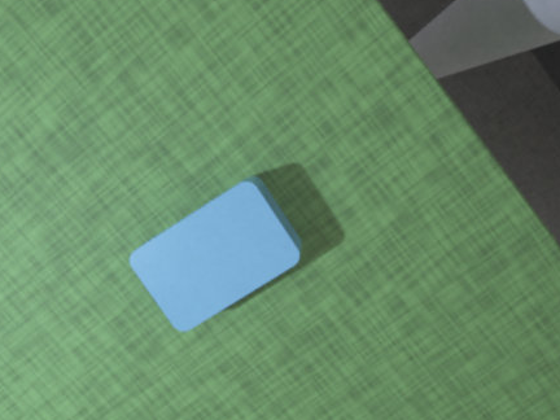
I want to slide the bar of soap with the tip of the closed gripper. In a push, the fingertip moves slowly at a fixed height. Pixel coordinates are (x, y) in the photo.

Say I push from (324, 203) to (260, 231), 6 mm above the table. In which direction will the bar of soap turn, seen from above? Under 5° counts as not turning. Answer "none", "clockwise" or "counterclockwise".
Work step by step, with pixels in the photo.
In the photo, it goes mostly left.
The center of mass is at (218, 252). Projected to the push's height, it's at (221, 249).
The push's line passes through the center of mass.
Pushing left, through the center of mass, slides it with almost no turn.
Answer: none
